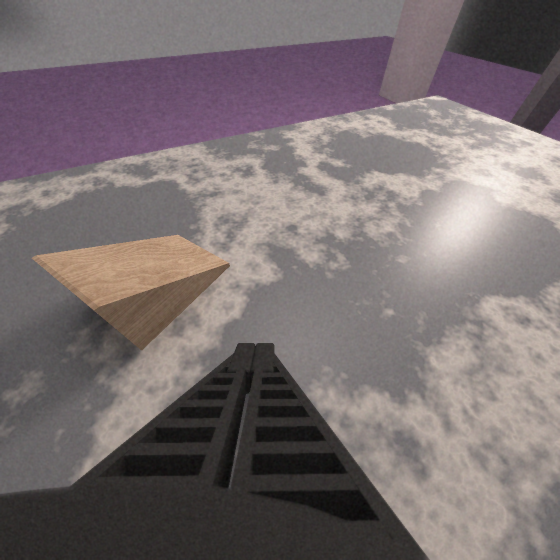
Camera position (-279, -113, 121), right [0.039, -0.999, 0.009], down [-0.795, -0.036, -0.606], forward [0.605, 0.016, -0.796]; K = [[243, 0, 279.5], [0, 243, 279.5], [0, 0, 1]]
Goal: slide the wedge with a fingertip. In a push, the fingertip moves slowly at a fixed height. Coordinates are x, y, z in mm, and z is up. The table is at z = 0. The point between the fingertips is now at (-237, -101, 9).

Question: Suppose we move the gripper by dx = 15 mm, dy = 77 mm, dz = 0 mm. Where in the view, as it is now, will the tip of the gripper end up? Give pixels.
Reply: (110, 318)

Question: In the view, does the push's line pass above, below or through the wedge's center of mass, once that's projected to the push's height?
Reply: Below it

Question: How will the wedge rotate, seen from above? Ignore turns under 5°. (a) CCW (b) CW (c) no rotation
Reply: b

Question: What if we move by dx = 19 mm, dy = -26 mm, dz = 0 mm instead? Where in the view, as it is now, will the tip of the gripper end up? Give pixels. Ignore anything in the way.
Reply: (308, 319)
